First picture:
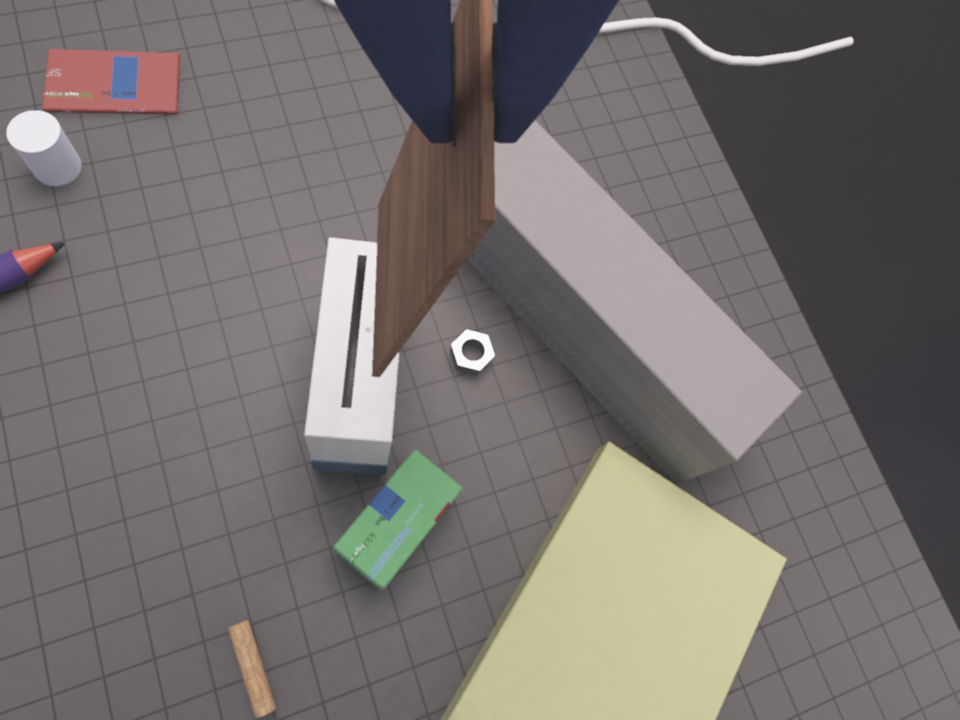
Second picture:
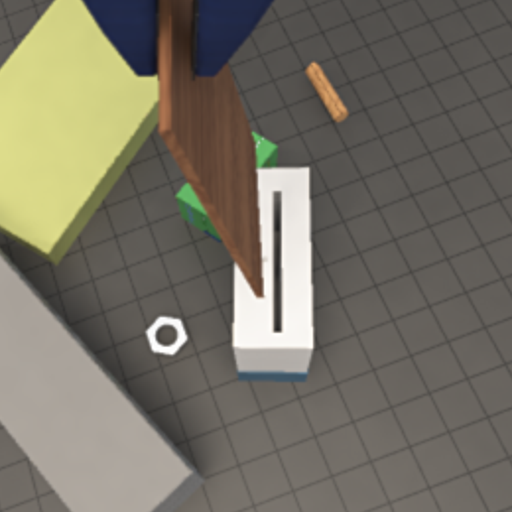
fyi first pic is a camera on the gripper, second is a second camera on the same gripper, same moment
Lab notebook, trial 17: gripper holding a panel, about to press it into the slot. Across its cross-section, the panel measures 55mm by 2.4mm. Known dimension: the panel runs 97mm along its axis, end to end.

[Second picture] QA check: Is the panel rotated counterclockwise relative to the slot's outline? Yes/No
Yes

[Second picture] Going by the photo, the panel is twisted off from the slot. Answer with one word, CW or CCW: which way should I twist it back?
CW

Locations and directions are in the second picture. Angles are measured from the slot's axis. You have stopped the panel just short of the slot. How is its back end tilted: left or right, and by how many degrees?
Left, 10°

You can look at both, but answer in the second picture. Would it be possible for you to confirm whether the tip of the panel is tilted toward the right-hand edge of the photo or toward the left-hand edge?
It is tilted toward the right-hand edge.

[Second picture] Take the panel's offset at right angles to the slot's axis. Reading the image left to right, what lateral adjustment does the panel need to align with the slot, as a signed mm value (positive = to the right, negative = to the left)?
+7 mm

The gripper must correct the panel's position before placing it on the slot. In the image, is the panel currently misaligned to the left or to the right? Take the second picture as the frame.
To the left
